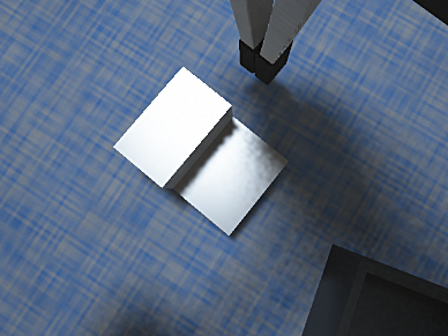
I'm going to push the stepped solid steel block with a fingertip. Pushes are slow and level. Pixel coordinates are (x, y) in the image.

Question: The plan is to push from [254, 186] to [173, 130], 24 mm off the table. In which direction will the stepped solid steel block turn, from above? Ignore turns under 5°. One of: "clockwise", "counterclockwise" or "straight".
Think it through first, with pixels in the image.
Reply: In the image, it goes mostly left.
The center of mass is at [197, 147].
The push's line passes through the center of mass.
Pushing left, through the center of mass, slides it with almost no turn.
Answer: straight
